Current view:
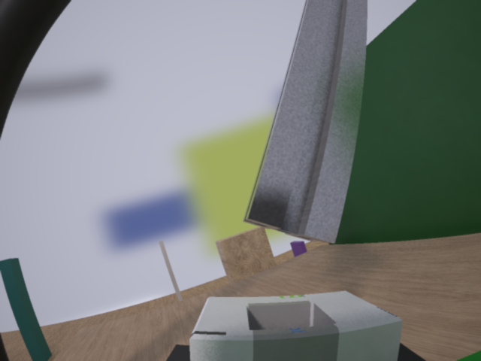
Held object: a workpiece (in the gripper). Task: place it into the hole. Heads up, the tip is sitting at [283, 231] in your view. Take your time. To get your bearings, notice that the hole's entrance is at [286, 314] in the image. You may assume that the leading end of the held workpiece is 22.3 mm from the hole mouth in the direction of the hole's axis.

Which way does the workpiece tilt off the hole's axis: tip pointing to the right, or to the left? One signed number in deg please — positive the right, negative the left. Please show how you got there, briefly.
Tip at [283, 231]
50 mm back along its center line: [322, 68]
If it were straight, that would be at [275, 59]
The difference has a component of 46.9 px to the right
At about 3.26 px/mm, that's 46.9 / 3.26 = 14.4 mm
Its back end leans asin(14.4 / 50) = 17° that way, so its tip points to the left
Answer: -17
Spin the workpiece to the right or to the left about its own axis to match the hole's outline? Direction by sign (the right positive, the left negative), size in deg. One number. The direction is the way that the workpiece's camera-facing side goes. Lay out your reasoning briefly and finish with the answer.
Across its tip, its midline runs from [244, 220] to [319, 241]
Matched to the hole, that would run from [244, 220] to [320, 241]
So it's rolled about 2° to the right
Answer: -2
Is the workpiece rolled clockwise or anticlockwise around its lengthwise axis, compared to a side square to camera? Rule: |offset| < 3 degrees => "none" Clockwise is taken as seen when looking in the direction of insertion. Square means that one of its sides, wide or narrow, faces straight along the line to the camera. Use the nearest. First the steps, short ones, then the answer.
Across its tip, its midline runs from [244, 220] to [319, 241]
Square to the camera, that would run from [245, 220] to [321, 241]
So it's rolled about 11° anticlockwise
Answer: Anticlockwise
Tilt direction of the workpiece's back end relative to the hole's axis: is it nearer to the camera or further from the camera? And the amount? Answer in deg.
Further, 3 degrees
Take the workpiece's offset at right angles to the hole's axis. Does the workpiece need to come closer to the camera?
No.
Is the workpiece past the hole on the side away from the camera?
No
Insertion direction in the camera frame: [0.00, 0.98, -0.20]
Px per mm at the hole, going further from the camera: 1.1
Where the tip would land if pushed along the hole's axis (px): [282, 318]
